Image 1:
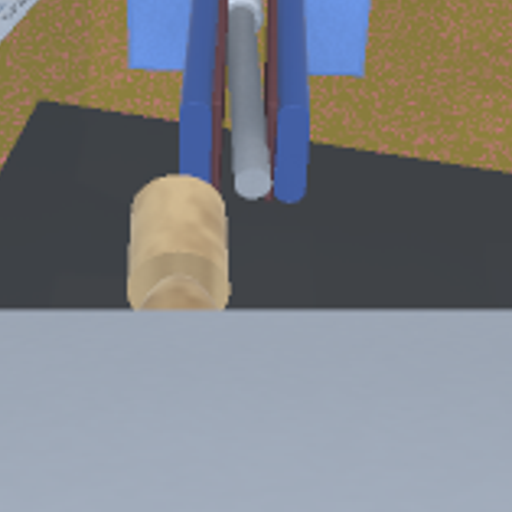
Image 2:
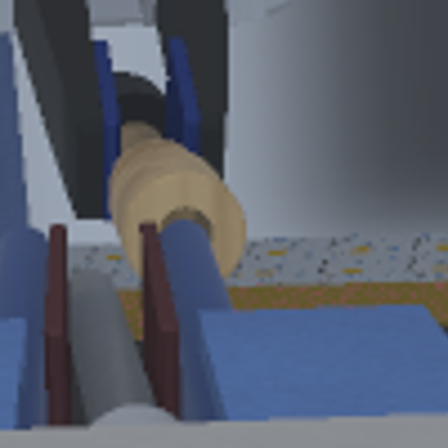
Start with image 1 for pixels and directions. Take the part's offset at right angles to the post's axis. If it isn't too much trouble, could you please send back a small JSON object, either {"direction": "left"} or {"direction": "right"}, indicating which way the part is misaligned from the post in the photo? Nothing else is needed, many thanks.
{"direction": "left"}
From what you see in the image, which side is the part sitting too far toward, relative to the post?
The left
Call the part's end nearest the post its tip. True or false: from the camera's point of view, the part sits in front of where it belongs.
True
